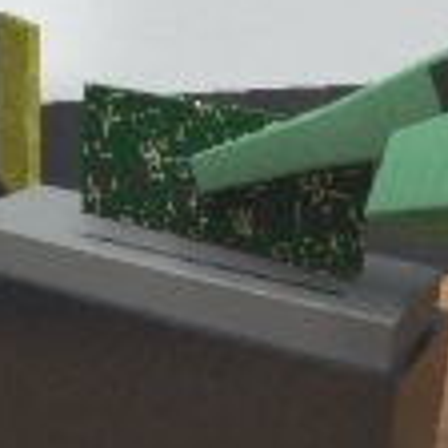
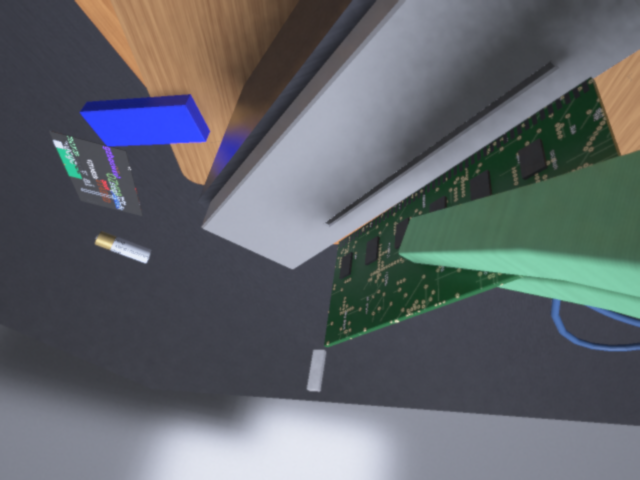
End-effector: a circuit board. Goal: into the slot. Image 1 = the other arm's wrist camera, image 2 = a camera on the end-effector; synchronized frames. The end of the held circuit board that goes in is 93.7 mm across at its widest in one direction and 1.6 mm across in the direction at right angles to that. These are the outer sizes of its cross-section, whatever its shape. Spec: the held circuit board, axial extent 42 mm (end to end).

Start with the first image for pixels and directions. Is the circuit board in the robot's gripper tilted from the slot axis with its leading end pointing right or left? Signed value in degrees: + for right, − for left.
-1
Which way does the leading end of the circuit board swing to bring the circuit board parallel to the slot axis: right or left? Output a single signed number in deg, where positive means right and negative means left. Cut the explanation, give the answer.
1
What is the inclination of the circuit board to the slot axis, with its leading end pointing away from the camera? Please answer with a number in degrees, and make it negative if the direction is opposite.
1
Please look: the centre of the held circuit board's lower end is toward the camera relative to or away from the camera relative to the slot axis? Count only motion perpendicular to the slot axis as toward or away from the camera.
Toward
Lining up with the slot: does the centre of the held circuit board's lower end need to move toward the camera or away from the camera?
Away
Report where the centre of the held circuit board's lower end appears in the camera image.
[211, 244]
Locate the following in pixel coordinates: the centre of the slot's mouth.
[199, 261]
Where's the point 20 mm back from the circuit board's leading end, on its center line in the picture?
[216, 179]
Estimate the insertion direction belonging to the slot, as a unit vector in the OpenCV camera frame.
[-0.04, 0.95, 0.29]
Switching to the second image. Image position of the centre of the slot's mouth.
[410, 166]
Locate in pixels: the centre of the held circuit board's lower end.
[432, 182]
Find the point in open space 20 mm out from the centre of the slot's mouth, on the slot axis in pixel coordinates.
[407, 216]
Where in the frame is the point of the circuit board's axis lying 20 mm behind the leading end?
[432, 236]
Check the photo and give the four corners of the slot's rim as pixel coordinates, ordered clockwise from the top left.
[327, 222], [542, 69], [547, 73], [331, 224]
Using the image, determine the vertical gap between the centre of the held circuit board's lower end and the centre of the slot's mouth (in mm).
8
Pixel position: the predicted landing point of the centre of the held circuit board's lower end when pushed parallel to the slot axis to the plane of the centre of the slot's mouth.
[432, 162]
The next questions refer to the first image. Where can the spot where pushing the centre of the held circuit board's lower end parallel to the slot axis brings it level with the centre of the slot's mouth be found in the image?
[210, 269]
